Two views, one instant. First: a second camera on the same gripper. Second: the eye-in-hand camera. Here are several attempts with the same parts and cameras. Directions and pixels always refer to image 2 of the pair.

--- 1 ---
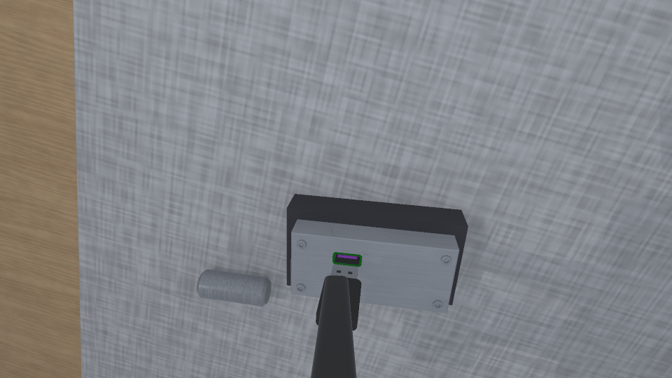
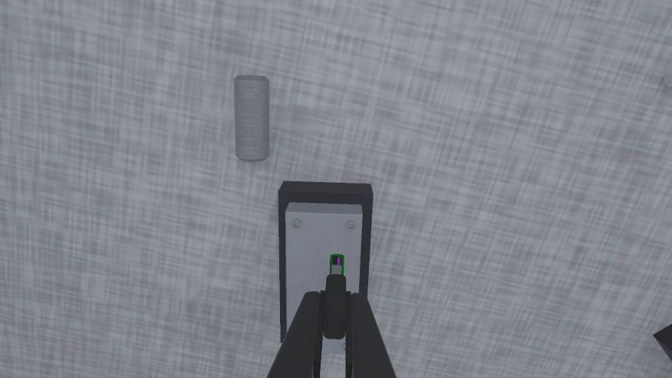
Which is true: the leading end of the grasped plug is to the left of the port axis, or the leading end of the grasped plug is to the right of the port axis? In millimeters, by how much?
0 mm

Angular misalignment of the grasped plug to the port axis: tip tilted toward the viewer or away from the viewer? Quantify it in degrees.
0.0 degrees

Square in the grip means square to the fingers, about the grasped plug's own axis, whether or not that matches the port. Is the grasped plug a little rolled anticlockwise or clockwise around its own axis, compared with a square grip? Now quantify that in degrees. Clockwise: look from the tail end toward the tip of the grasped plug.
0.0 degrees

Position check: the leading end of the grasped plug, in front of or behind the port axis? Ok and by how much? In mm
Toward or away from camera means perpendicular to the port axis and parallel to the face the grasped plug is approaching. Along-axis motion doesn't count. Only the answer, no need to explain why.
0 mm
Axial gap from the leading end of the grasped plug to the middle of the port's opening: 8 mm

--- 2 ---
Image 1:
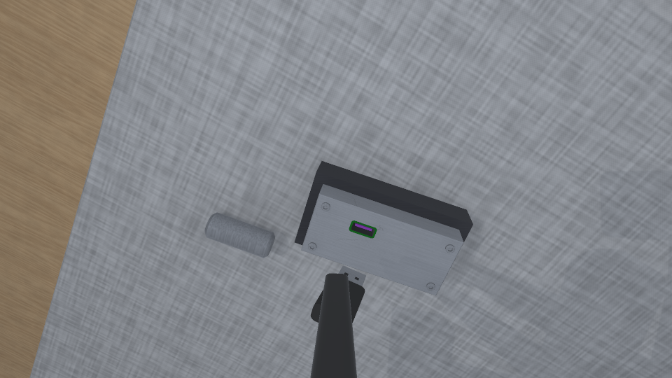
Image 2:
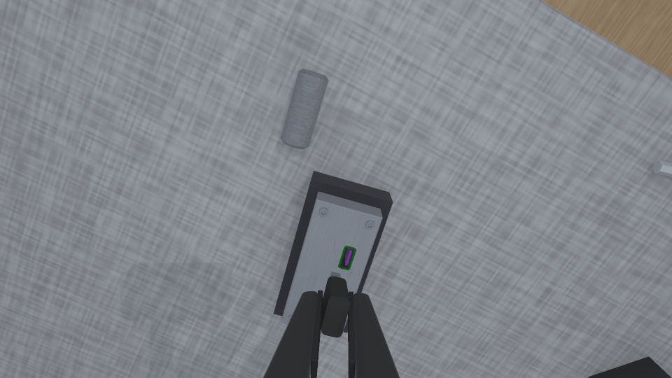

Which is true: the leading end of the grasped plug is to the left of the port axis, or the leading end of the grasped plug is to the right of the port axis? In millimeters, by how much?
Left, 7 mm

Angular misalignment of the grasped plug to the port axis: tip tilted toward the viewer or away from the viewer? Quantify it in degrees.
Away, 10.2 degrees

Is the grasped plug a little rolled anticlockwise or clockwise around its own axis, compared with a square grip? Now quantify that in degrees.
Clockwise, 12.5 degrees

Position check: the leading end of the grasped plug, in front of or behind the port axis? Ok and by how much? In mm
In front, 2 mm
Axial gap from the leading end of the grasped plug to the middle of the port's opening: 31 mm

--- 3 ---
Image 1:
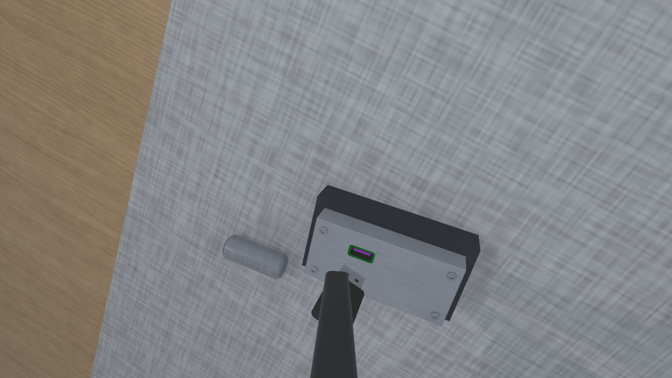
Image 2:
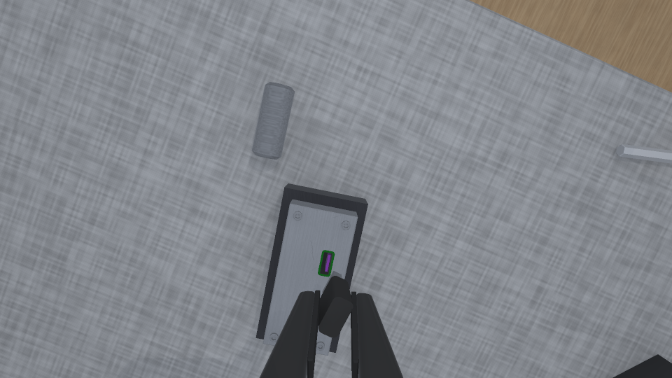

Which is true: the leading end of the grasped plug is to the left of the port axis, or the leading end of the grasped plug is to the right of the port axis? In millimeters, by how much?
Right, 3 mm

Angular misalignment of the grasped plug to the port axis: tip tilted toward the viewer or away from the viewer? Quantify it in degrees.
Toward, 0.4 degrees

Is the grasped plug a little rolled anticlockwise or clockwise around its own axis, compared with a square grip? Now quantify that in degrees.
Clockwise, 25.8 degrees

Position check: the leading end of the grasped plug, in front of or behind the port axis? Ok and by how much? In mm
Behind, 1 mm
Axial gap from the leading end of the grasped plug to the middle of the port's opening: 25 mm

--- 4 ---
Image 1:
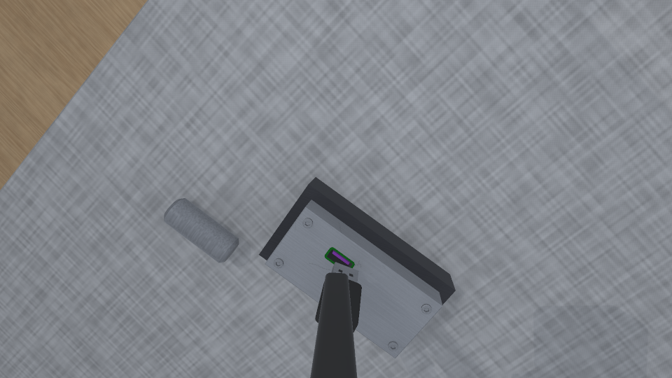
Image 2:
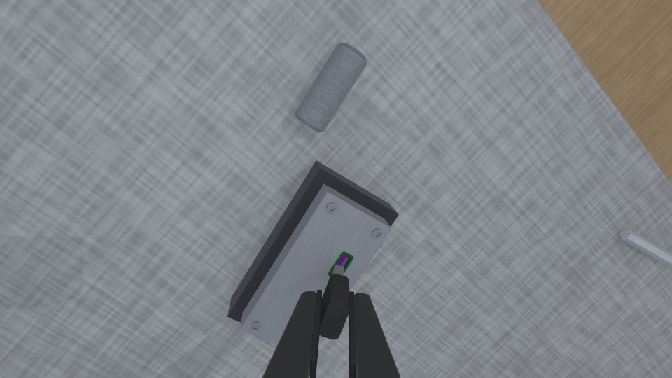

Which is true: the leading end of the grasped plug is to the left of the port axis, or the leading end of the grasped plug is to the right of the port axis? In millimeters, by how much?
Left, 4 mm

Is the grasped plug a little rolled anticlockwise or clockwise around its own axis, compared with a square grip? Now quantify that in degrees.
Clockwise, 17.3 degrees

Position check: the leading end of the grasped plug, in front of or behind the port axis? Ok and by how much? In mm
Behind, 2 mm
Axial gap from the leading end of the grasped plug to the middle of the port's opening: 3 mm
